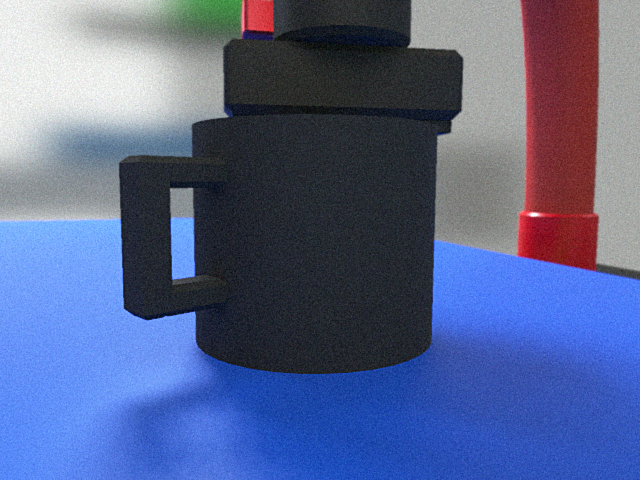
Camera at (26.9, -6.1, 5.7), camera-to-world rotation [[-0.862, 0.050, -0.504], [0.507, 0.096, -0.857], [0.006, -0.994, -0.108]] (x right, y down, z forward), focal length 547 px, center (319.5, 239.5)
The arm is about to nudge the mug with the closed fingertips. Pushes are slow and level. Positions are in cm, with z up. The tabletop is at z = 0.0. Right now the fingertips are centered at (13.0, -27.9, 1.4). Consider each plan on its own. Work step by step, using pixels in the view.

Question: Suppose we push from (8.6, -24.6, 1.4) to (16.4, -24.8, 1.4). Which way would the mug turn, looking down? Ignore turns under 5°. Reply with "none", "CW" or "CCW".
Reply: Center of mass: (303, 253)
Path: (457, 275) to (308, 290)
Looking along the push, its line passes 1.6 cm right of the center of mass.
Pushing on the right turns it counterclockwise.
Answer: CCW

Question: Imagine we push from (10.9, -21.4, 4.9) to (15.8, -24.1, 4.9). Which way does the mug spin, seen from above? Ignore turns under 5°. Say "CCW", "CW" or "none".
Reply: Center of mass: (303, 253)
Path: (475, 202) to (332, 201)
Looking along the push, its line passes 1.5 cm right of the center of mass.
Pushing on the right turns it counterclockwise.
Answer: CCW

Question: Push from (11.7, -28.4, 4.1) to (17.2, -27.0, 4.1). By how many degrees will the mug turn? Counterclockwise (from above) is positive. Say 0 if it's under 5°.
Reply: Center of mass: (303, 253)
Path: (355, 213) to (265, 218)
Looking along the push, its line passes 3.5 cm right of the center of mass.
Pushing on the right turns it counterclockwise.
Answer: 26
